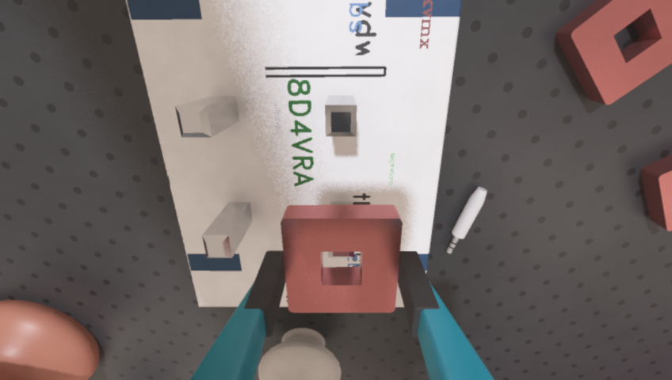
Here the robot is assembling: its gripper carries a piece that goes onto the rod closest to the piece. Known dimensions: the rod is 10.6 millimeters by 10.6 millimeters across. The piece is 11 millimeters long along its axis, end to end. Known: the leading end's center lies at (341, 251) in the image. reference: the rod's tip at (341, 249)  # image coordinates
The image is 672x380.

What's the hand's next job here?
It's lined up and straight, so slide it straight on.

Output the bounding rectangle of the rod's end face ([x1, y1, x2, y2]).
[332, 242, 349, 256]

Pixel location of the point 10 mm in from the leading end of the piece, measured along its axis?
(341, 267)

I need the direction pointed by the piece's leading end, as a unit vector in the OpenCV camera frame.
[0.01, -0.38, 0.92]

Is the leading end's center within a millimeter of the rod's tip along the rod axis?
yes

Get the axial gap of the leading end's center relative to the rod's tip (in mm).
0.3
